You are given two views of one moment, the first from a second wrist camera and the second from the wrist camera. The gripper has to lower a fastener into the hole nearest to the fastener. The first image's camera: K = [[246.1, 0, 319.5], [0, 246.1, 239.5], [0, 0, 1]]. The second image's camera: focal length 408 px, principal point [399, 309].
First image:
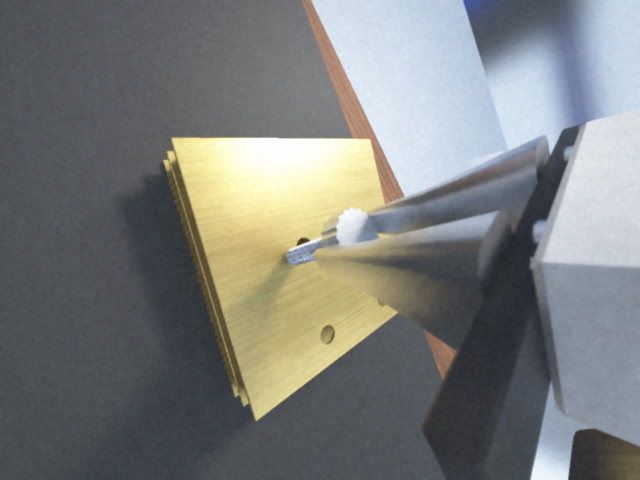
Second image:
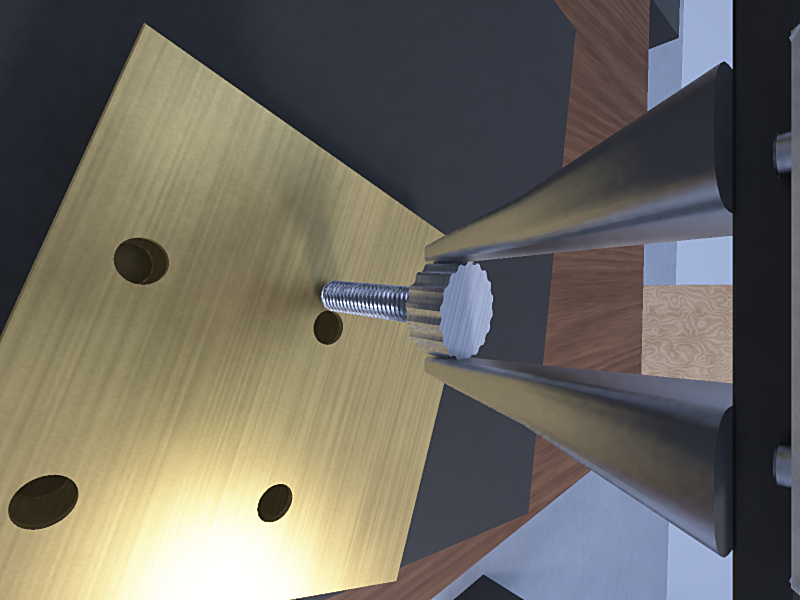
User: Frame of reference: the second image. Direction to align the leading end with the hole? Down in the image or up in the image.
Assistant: down

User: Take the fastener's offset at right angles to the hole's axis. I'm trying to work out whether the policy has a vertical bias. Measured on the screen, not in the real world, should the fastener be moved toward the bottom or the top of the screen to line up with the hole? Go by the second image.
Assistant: Bottom

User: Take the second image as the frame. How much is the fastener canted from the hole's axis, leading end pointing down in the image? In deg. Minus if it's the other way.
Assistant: -3

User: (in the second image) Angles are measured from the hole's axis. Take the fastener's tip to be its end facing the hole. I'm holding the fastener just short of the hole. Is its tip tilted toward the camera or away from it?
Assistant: Toward the camera.

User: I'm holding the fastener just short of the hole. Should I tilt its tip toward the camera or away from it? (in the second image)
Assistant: Away from the camera.

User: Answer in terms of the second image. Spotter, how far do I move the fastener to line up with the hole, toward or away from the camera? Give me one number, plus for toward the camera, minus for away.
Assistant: -0.8 mm

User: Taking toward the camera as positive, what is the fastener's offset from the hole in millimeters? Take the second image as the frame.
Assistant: 0.8 mm
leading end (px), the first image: [294, 257]
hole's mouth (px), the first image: [304, 246]
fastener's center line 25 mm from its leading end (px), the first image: [320, 248]
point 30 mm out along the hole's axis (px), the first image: [339, 242]
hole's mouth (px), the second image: [328, 327]
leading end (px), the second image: [332, 295]
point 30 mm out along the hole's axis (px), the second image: [389, 335]
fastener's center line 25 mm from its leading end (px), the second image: [389, 302]
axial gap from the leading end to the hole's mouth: 1.9 mm
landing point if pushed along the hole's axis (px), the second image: [329, 295]
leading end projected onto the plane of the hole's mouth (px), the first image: [292, 257]
